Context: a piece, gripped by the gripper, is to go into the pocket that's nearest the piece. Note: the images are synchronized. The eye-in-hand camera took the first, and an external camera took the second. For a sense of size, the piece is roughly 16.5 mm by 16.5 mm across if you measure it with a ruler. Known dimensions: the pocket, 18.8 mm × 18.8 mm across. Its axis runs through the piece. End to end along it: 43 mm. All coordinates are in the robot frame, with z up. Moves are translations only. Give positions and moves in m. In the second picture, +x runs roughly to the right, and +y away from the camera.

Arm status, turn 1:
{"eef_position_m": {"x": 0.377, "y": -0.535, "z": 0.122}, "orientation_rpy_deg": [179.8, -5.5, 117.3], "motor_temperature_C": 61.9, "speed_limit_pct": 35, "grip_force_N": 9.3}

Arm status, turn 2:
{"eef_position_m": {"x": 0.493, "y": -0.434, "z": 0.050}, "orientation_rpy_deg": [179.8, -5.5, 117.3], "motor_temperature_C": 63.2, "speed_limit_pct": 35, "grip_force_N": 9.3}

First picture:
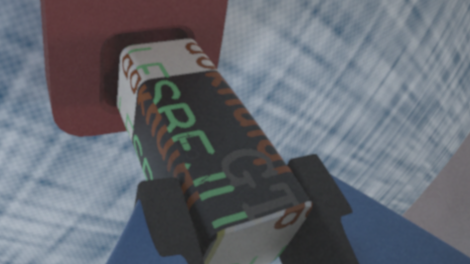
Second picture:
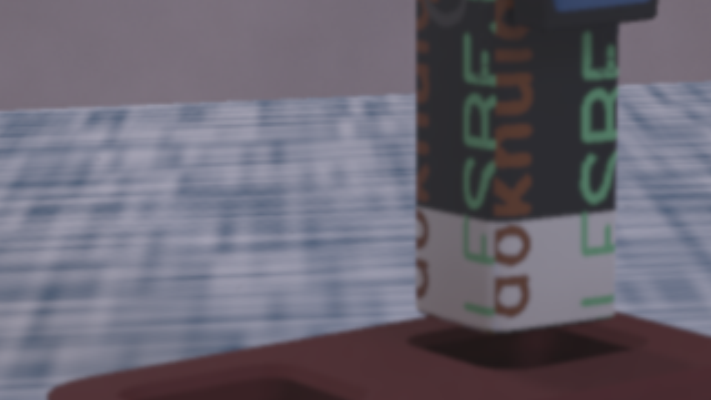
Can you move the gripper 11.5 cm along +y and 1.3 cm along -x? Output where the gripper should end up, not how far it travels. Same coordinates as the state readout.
{"x": 0.480, "y": -0.319, "z": 0.050}
